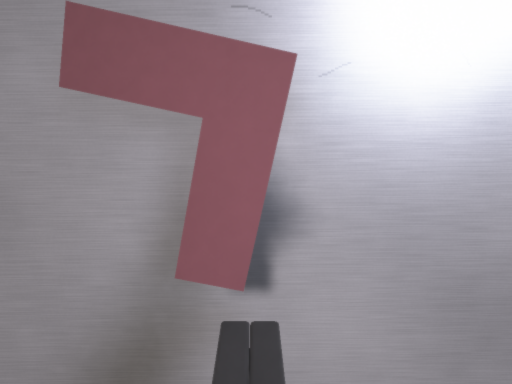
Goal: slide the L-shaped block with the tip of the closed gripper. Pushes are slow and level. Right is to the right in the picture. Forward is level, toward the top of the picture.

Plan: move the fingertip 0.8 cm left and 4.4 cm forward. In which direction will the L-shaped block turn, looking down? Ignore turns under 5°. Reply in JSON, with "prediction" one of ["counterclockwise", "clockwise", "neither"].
{"prediction": "neither"}

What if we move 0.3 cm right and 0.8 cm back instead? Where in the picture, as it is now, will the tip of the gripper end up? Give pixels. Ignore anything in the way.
[258, 353]
